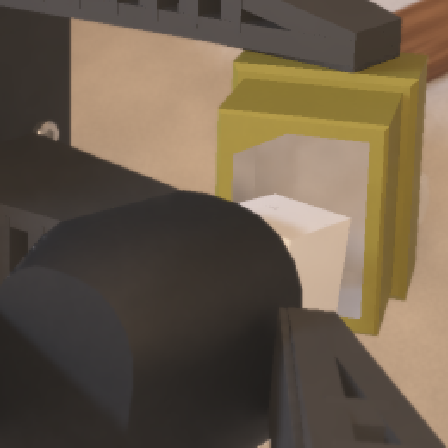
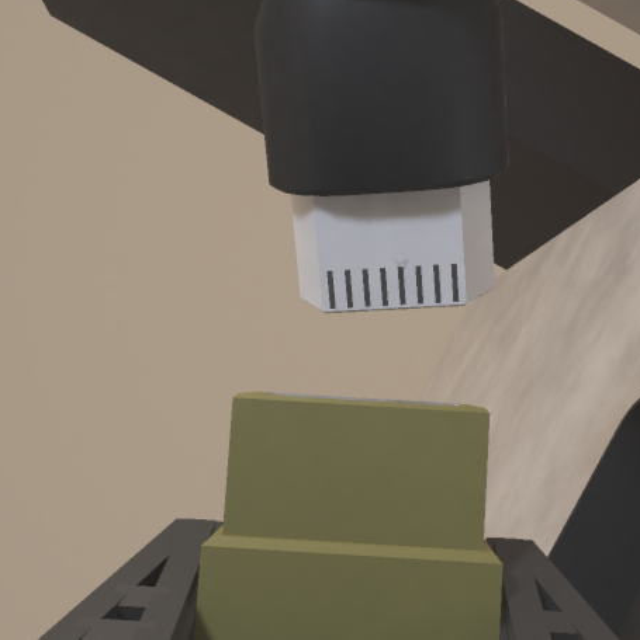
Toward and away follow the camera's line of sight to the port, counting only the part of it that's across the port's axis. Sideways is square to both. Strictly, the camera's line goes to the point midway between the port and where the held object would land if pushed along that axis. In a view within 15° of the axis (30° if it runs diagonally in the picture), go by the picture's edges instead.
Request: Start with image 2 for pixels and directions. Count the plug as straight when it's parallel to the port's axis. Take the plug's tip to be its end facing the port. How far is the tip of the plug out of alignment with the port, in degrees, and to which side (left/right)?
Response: 7.5 degrees, right

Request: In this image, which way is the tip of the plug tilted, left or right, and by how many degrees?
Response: Right, 7.5 degrees

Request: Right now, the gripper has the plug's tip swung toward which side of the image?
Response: Right

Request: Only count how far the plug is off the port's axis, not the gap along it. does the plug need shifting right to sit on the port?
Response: no

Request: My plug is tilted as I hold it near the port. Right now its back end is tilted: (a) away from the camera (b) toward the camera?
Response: b
